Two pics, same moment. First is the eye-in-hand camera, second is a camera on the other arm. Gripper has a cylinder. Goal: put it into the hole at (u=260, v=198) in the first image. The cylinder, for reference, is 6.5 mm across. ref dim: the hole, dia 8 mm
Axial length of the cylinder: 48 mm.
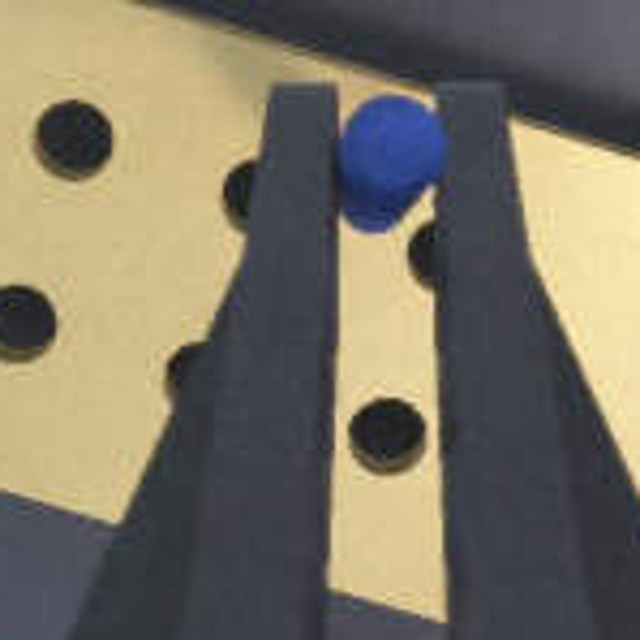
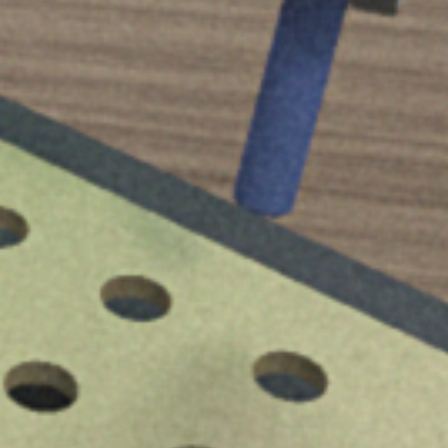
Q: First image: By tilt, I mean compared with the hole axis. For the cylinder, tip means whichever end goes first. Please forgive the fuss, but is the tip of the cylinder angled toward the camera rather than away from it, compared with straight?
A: No
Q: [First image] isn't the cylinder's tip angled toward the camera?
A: no
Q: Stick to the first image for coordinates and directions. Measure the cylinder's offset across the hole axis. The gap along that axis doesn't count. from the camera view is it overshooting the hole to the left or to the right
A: to the right
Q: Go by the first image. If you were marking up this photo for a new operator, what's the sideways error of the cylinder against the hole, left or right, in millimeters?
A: Right, 10.3 mm
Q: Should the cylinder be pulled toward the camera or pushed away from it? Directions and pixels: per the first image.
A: pushed
